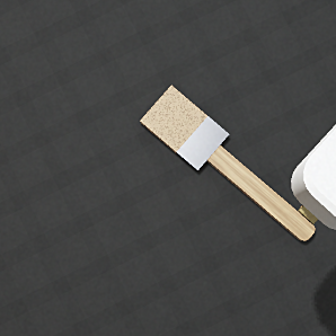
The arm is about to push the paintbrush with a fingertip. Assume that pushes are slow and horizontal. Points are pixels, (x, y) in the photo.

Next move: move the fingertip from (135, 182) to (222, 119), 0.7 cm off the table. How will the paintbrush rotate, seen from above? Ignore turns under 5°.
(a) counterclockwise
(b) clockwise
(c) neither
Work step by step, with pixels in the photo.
In the photo, it goes mostly right.
The center of mass is at (216, 156).
The push's line passes above the center of mass.
Pushing right, above the center of mass, turns it clockwise.
Answer: b
